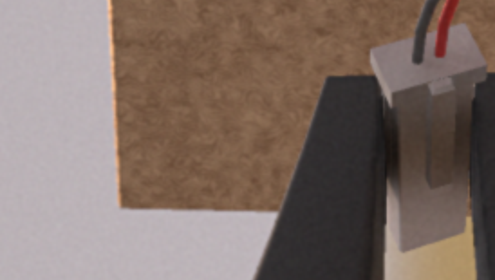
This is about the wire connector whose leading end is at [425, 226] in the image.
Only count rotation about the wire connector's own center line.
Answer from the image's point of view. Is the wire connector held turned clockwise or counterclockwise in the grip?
Counterclockwise

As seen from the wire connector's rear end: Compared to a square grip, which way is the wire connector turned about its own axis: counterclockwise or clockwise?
Counterclockwise

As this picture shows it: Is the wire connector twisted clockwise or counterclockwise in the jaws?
Counterclockwise
